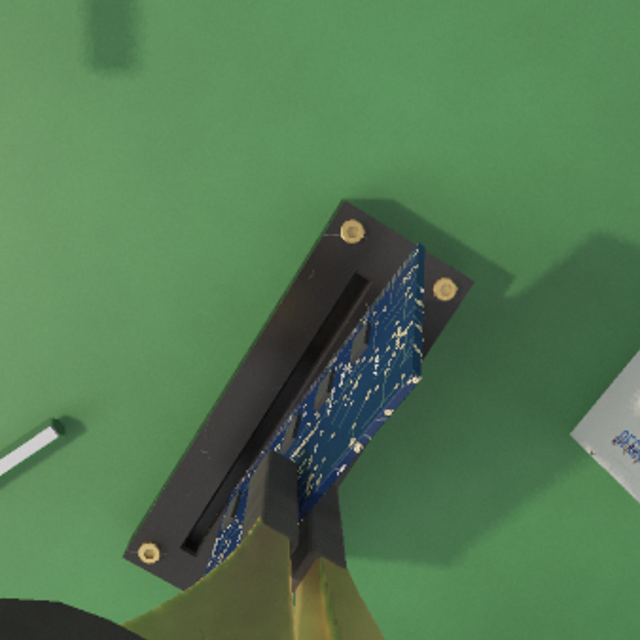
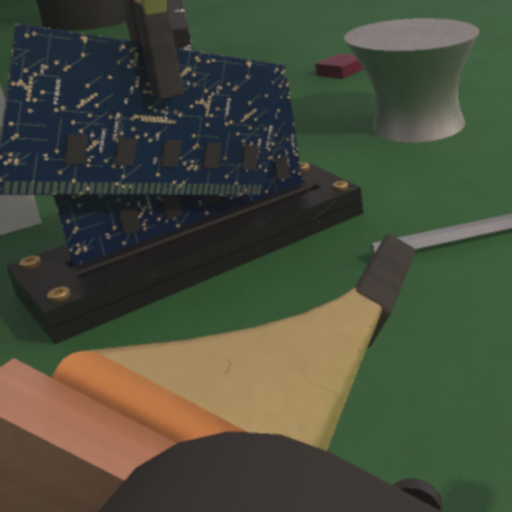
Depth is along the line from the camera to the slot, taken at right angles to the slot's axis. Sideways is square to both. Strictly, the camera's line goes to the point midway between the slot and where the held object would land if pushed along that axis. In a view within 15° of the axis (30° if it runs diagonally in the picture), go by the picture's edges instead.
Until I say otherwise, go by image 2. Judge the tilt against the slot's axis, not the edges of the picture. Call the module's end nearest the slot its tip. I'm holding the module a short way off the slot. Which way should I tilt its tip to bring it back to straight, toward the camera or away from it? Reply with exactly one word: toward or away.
away
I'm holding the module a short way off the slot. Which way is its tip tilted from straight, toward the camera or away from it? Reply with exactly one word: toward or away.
toward
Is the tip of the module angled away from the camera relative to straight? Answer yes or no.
no
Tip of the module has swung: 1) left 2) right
1
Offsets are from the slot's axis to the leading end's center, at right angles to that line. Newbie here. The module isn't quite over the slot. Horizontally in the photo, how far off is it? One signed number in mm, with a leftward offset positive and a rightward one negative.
+18 mm
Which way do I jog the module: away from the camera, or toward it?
away
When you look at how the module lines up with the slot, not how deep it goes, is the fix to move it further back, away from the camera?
Yes
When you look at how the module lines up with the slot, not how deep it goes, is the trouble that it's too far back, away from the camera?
No
